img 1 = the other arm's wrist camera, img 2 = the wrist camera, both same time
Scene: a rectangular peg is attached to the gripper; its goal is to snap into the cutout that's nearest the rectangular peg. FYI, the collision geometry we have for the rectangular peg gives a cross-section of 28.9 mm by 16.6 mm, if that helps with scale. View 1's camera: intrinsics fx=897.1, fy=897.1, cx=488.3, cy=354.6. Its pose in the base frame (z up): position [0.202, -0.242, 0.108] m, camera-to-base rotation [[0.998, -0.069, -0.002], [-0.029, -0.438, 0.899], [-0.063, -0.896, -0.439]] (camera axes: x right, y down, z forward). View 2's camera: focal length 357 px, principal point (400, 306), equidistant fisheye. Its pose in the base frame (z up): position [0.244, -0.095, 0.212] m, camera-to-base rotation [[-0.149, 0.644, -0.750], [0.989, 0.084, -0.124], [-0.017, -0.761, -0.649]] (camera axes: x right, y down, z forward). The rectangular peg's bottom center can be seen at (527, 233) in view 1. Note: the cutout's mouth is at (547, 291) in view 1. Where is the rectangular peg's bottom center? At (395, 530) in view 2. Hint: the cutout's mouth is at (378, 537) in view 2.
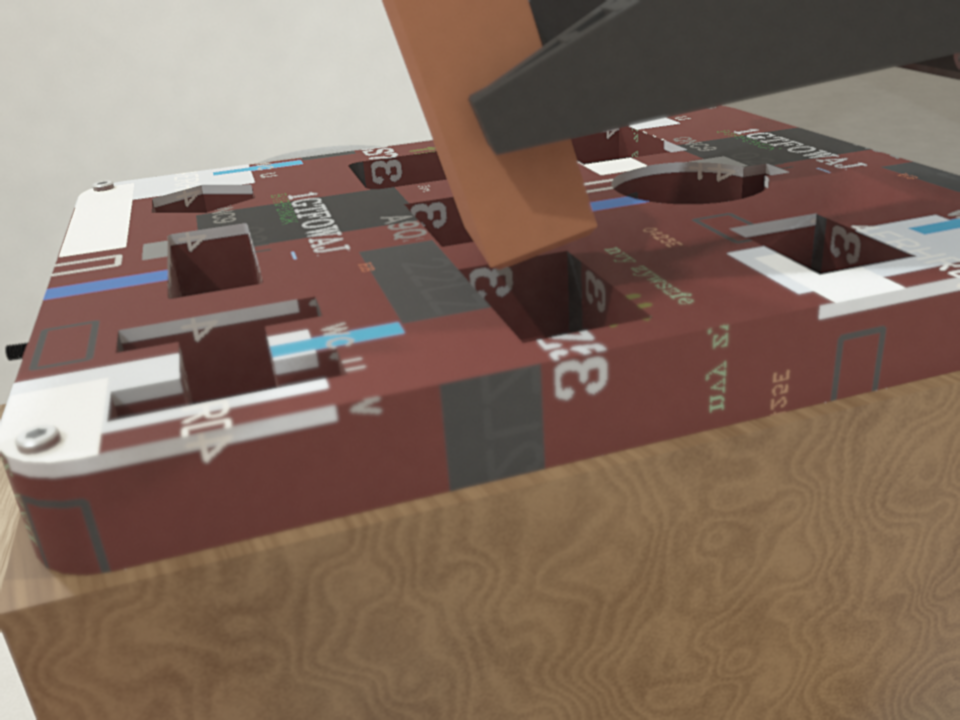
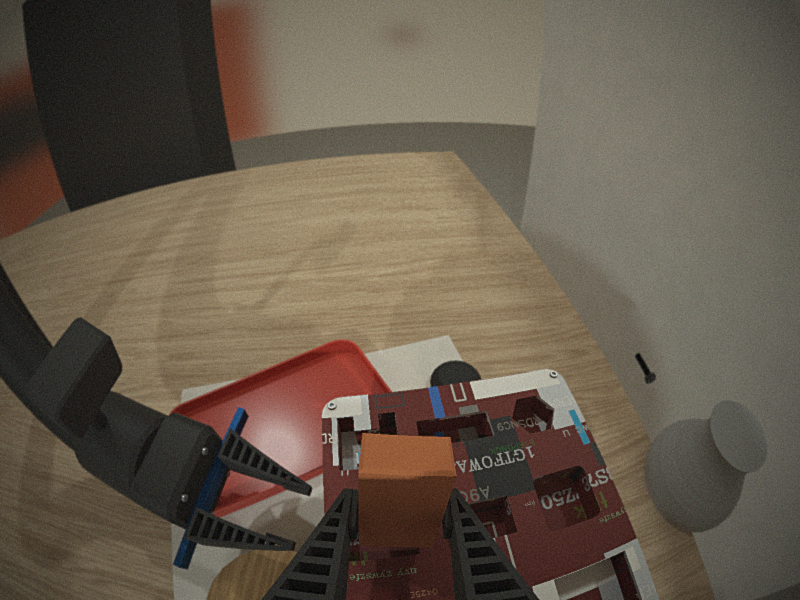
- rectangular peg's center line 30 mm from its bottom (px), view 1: (463, 47)
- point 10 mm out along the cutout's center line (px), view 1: (545, 230)
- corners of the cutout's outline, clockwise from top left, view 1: (457, 269), (567, 250), (653, 317), (522, 343)
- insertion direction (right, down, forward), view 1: [0.06, 0.90, 0.44]
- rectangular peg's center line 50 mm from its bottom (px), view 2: (407, 455)
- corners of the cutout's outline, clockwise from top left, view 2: (339, 519), (412, 511), (420, 553), (342, 562)
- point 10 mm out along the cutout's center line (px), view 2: (376, 532)
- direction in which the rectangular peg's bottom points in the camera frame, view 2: [-0.08, 0.90, 0.43]
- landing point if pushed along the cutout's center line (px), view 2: (396, 534)
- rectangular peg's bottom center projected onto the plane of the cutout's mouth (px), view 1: (529, 276)

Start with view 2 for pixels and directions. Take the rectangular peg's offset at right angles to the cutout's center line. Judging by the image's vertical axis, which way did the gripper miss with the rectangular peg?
Up

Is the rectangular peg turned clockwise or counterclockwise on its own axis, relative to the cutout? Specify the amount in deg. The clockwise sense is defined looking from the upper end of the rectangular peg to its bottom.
clockwise, 8°

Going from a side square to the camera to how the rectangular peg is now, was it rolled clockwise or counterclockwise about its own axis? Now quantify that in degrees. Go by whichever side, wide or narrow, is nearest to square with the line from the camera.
counterclockwise, 7°

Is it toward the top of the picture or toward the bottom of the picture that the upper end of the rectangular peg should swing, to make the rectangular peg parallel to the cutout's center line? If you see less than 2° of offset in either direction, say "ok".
down

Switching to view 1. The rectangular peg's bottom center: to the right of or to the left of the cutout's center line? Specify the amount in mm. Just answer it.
left, 3 mm

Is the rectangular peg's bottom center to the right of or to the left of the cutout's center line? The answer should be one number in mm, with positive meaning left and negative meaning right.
3
